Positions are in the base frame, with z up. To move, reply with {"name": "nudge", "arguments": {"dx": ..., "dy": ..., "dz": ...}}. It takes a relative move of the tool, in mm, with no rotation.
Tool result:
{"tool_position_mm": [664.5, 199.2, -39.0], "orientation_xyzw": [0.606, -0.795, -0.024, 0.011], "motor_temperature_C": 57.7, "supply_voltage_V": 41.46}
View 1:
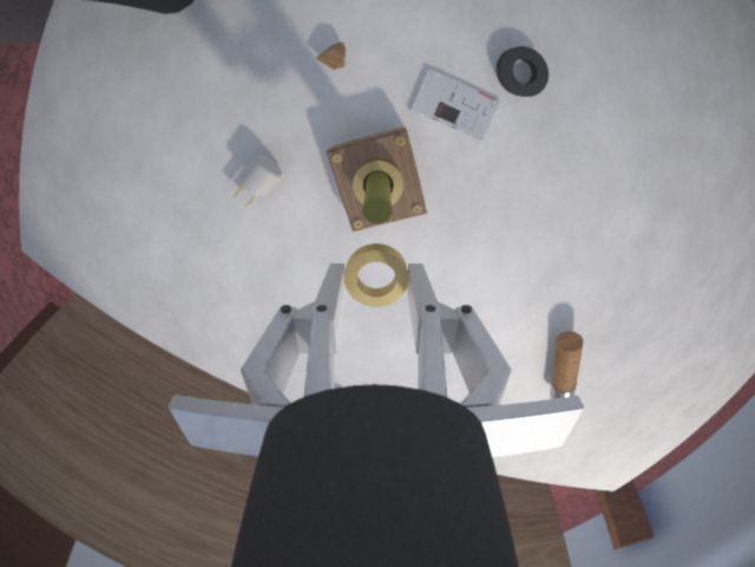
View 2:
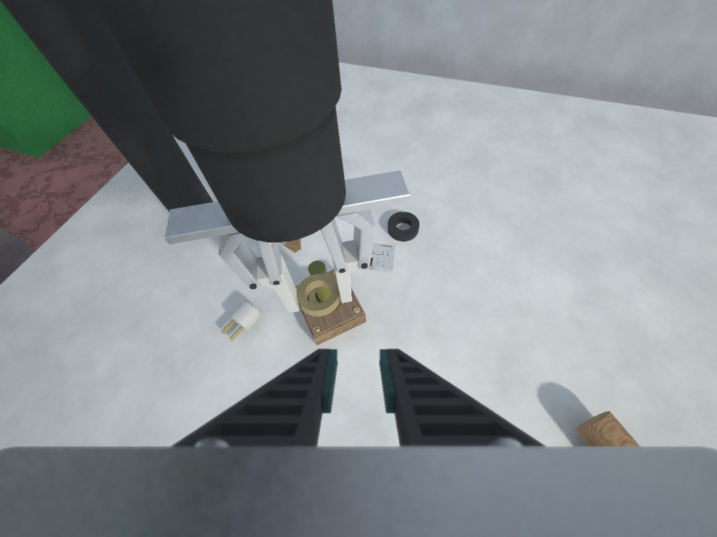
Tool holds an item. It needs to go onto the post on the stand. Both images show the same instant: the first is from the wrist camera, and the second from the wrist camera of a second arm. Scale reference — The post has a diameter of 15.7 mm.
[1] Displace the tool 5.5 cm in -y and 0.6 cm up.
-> {"name": "nudge", "arguments": {"dx": 0.0, "dy": -55.0, "dz": 6.0}}
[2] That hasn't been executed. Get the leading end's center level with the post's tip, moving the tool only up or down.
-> {"name": "nudge", "arguments": {"dx": 0.0, "dy": 0.0, "dz": -5.5}}
